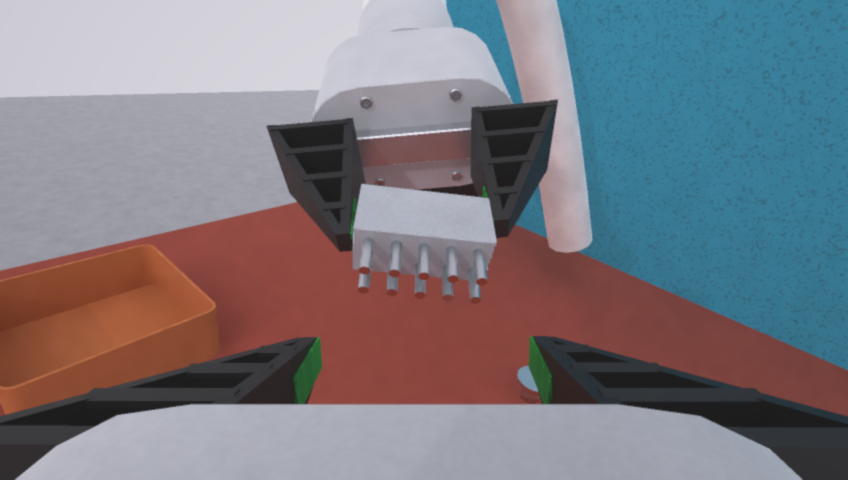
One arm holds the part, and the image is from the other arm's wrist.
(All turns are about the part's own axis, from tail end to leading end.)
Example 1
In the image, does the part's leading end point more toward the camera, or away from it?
Toward
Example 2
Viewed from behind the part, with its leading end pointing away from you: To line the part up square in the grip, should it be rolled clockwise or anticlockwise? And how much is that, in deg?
Clockwise, 12 degrees
